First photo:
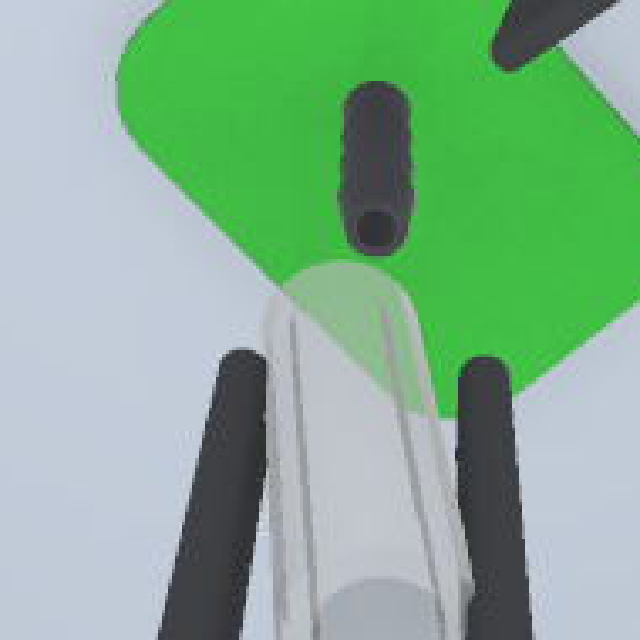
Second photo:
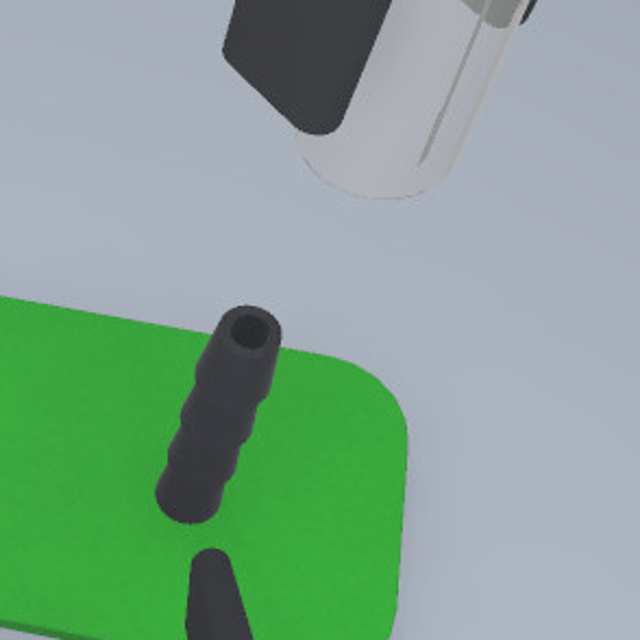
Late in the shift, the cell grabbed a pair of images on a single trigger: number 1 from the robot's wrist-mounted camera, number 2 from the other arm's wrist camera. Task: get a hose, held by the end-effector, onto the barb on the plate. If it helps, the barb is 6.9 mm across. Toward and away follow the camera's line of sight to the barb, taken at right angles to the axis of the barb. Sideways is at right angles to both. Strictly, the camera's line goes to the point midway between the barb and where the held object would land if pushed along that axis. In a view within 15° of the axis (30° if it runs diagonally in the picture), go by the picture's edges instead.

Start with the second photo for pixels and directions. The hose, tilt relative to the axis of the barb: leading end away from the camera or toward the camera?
Away

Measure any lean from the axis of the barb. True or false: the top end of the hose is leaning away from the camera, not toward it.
False

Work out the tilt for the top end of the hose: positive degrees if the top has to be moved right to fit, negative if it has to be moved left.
+3°

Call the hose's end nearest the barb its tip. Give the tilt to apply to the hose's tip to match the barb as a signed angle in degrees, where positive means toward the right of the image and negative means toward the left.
-3°
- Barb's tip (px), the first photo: [376, 229]
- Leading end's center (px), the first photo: [339, 330]
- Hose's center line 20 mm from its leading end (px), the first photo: [358, 473]
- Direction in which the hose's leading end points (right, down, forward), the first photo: [-0.06, -0.44, 0.90]
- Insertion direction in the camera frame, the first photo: [0.02, -0.43, 0.90]
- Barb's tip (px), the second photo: [250, 331]
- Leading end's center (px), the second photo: [377, 135]
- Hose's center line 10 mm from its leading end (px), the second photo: [414, 28]
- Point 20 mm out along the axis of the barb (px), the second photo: [310, 172]
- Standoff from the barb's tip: 24.3 mm
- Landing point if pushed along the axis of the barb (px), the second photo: [291, 334]
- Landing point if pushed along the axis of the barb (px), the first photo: [345, 204]
